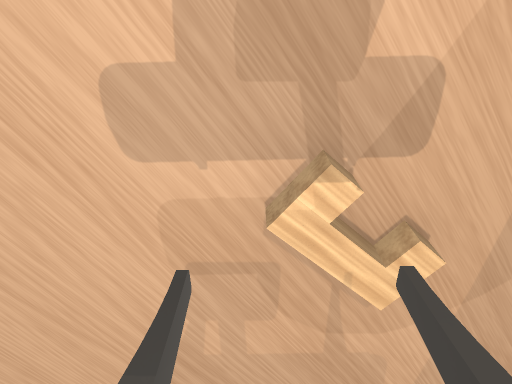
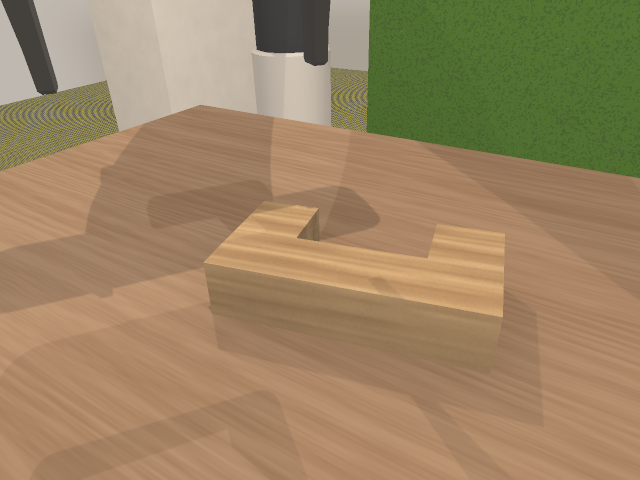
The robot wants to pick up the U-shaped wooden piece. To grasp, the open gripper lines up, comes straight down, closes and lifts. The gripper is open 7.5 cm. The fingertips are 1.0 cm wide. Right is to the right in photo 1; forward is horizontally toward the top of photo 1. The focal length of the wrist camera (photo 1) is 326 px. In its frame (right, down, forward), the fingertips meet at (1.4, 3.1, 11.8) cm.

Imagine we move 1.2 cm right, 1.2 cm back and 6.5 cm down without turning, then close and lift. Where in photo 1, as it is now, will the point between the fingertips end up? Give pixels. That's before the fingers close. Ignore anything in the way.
(301, 214)

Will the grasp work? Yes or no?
Yes
